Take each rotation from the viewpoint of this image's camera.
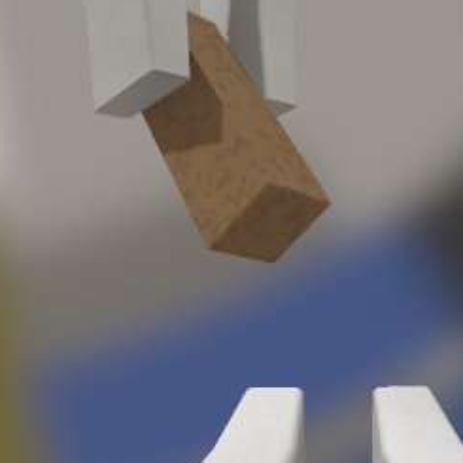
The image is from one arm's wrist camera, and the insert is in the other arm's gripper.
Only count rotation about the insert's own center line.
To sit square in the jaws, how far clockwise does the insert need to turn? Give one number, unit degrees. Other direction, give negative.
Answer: -8
